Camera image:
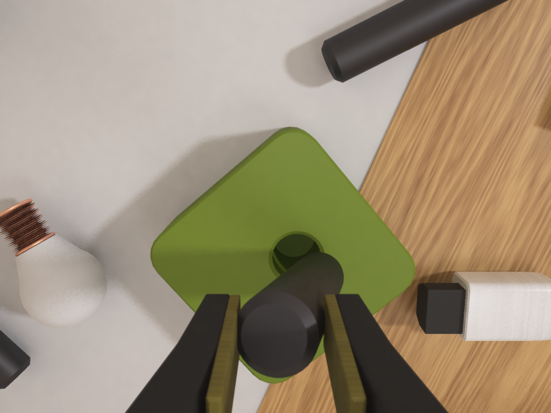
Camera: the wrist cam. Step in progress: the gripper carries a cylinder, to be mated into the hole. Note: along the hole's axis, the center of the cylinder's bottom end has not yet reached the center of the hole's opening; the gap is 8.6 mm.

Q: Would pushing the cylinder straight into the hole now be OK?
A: No. Tilt the cylinder's back end 10° right and 13° to the far side, pivoting on its leading end. Move the cylinder 7 mm left and 5 mm to the near side. Then guide it straight in.
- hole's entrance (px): (296, 258)
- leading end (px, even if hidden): (319, 276)
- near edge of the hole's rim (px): (291, 235)
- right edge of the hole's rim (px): (320, 253)
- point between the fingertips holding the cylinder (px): (282, 320)
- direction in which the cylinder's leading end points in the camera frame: [0.21, -0.01, 0.98]
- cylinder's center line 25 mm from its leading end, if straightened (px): (327, 304)
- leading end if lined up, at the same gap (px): (297, 266)
